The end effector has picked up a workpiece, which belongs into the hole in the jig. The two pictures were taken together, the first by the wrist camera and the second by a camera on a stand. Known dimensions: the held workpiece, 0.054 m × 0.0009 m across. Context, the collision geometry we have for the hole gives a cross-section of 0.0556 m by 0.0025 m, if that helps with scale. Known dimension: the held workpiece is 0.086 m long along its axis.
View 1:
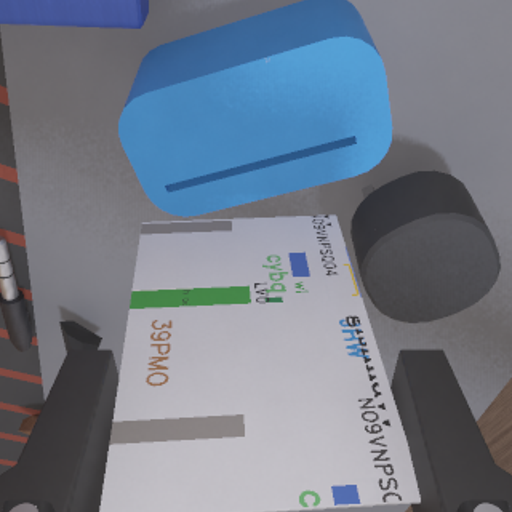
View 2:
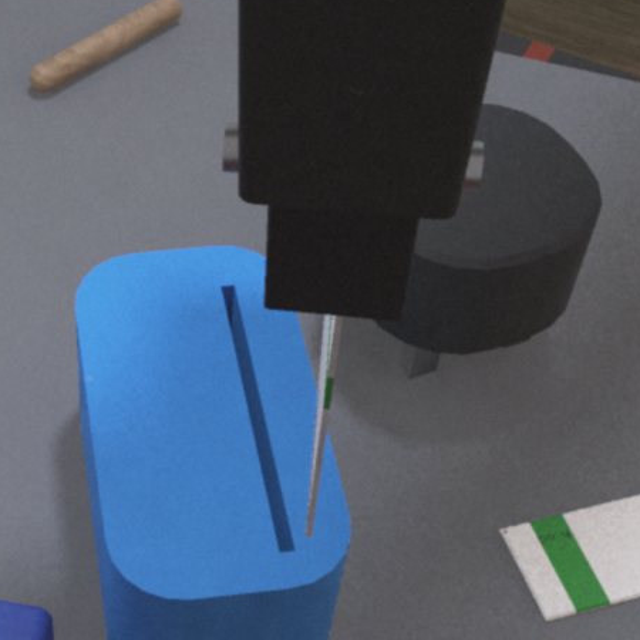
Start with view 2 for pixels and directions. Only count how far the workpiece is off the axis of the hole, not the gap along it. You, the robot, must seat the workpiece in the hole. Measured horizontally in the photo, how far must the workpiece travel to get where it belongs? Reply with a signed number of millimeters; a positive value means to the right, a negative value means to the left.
-10.2 mm
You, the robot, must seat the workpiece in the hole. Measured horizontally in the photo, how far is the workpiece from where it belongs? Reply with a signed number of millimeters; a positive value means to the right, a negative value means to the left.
+10.2 mm
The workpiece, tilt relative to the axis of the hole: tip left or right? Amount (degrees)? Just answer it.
Right, 1°
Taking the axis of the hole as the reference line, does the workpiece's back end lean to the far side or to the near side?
Far side
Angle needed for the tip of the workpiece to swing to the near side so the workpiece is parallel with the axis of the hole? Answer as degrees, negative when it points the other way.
-3
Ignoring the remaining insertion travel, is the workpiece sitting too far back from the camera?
No.
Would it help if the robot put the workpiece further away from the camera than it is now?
Yes
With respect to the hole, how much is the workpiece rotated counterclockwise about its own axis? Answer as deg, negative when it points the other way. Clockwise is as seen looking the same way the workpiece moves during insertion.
-16
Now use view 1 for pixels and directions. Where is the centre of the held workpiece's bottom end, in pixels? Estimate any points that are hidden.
x=239, y=219
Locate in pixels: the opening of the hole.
x=258, y=165
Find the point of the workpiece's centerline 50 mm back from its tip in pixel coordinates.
x=250, y=351
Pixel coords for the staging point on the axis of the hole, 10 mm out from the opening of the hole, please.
x=258, y=184
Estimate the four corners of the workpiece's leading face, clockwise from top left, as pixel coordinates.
x=147, y=221, x=330, y=214, x=330, y=217, x=147, y=224
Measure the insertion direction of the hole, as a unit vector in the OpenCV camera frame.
[-0.01, -0.69, 0.73]
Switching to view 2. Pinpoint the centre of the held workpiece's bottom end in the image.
x=320, y=397
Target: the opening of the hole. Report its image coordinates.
x=255, y=408
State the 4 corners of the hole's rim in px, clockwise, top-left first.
x=220, y=286, x=234, y=285, x=295, y=550, x=279, y=552
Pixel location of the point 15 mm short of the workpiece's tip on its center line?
x=328, y=333
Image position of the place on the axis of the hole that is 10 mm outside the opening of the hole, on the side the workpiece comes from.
x=259, y=372
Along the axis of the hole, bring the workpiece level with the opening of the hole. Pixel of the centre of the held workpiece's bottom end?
x=313, y=441
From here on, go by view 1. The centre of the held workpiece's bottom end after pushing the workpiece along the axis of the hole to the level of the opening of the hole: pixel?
x=240, y=196
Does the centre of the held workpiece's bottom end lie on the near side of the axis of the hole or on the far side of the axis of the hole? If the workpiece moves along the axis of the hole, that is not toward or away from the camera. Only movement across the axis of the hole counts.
Far side
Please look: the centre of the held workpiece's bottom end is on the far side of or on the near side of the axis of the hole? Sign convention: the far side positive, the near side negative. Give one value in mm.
10.1
